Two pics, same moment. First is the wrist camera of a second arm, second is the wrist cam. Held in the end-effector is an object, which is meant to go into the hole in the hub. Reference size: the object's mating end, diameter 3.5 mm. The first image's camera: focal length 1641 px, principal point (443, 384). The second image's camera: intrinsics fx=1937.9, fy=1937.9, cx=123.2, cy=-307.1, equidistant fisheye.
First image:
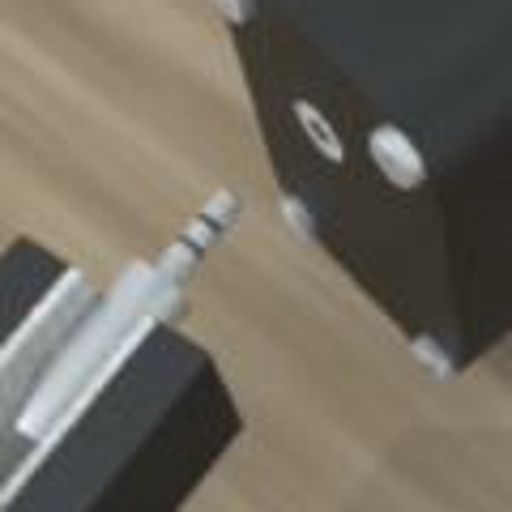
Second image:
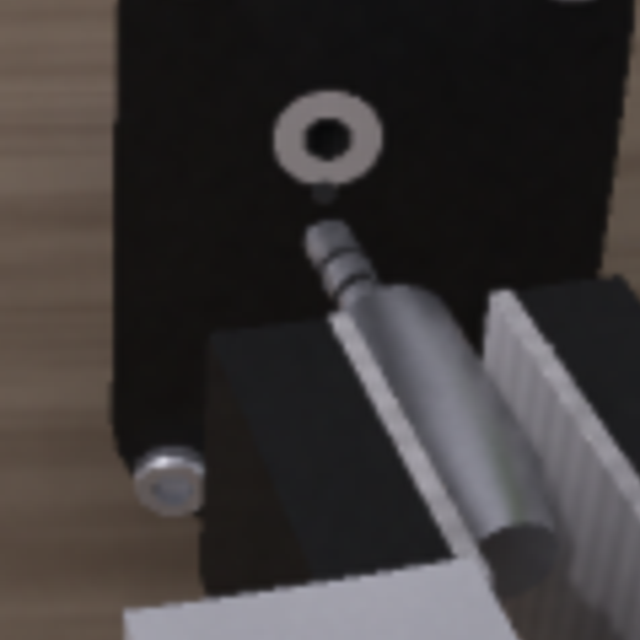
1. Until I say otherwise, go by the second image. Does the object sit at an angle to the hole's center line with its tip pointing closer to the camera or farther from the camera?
Closer
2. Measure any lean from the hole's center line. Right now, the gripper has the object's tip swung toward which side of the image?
Left
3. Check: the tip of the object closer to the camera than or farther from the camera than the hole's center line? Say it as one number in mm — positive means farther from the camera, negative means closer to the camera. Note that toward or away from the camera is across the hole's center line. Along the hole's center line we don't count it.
1
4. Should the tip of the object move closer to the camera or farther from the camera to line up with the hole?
Closer
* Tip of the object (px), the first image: (232, 196)
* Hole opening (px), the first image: (319, 131)
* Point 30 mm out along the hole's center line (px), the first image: (117, 283)
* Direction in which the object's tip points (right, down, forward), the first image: [0.57, -0.77, 0.29]
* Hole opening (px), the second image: (327, 138)
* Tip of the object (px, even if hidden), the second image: (325, 236)
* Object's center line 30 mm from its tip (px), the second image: (468, 490)
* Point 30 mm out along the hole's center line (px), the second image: (346, 362)
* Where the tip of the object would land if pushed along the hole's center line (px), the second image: (319, 149)
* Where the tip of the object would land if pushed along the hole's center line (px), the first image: (317, 132)
